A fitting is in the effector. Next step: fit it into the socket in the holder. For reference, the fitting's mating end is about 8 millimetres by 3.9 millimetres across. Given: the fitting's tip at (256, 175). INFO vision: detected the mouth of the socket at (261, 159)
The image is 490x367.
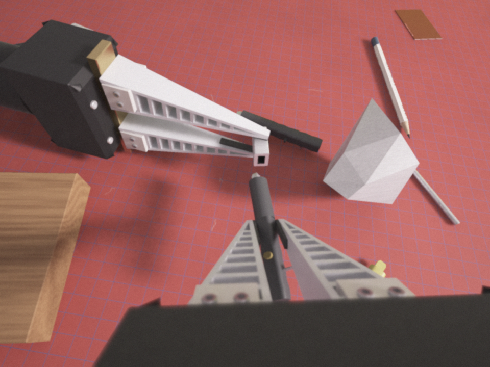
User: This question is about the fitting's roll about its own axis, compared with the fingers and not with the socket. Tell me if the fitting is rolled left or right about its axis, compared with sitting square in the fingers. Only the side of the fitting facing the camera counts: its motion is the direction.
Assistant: left
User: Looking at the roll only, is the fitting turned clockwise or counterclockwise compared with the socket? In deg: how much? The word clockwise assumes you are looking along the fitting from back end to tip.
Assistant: Can't tell exactly from this view: somewhere between 16° counterclockwise and 49° counterclockwise. I'd look again from closer, or from another side.
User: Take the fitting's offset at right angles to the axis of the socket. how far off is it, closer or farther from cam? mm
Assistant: farther, 2.9 mm
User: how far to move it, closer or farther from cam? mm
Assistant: closer, 2.9 mm
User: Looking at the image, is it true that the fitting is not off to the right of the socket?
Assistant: Yes
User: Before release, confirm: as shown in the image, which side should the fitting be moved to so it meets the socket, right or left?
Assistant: Right
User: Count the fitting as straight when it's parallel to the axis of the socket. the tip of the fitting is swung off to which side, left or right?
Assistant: left
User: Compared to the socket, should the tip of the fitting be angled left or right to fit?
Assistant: Right.
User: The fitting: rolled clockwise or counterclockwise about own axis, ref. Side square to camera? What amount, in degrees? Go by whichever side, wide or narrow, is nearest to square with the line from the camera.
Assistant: Unclear from this view: probably between 6° clockwise and 27° counterclockwise. A closer look or another angle would help.
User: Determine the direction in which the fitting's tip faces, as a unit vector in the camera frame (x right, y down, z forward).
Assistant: [-0.13, -0.84, 0.53]
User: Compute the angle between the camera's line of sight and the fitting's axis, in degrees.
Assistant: 57
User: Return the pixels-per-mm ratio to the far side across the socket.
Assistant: 0.9
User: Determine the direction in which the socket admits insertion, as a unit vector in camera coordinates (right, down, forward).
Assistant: [-0.04, -0.85, 0.52]
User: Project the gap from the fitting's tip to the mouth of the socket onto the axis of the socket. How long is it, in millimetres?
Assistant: 10.1 mm
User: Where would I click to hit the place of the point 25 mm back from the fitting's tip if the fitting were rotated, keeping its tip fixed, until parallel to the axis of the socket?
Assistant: (258, 209)
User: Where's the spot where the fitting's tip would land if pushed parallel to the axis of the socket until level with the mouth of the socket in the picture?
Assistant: (255, 163)
